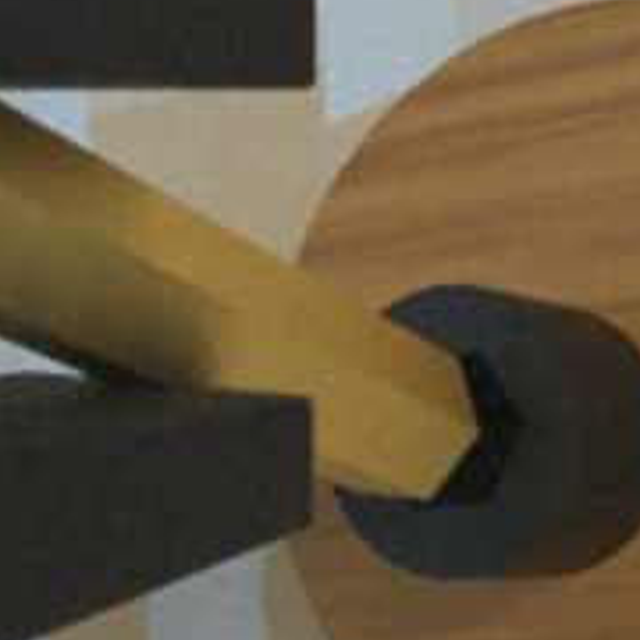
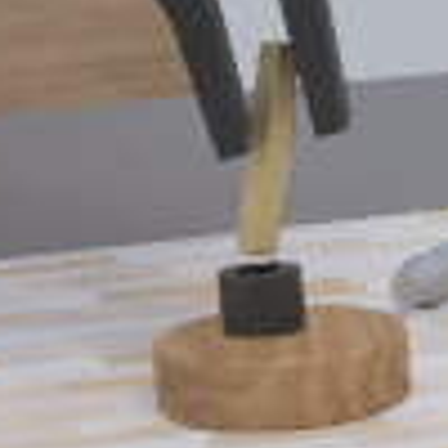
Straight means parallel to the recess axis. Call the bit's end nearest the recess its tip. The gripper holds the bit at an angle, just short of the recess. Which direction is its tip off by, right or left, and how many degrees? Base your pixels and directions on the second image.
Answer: Left, 12 degrees
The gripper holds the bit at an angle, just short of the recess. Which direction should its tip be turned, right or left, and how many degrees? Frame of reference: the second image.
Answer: Right, 12 degrees
